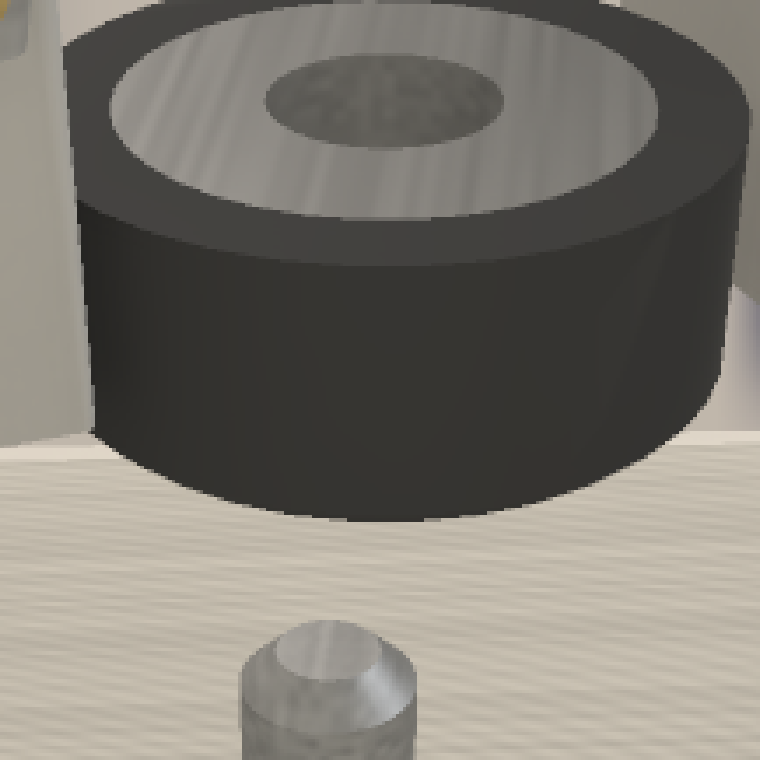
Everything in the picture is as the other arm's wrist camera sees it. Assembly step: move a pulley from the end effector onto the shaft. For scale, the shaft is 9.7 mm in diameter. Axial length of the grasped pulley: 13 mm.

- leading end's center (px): (384, 344)
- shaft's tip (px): (328, 649)
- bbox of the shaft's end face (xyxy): [275, 620, 380, 680]
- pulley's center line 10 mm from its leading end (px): (384, 154)
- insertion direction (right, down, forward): [-0.02, 0.79, 0.61]
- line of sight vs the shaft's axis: 54.9 deg
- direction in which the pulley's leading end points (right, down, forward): [-0.01, 0.77, 0.64]
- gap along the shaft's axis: 16 mm
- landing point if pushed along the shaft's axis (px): (380, 609)
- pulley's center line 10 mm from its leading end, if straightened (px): (387, 151)

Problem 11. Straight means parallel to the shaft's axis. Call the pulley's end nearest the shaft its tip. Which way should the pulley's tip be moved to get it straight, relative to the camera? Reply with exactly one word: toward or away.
toward

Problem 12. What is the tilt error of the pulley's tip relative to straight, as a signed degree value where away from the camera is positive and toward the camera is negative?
+2.1°

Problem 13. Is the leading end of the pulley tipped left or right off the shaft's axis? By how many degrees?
right, 0.7 deg

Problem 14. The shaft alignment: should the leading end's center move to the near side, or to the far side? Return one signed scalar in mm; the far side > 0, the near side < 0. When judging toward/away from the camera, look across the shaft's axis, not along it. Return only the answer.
-4
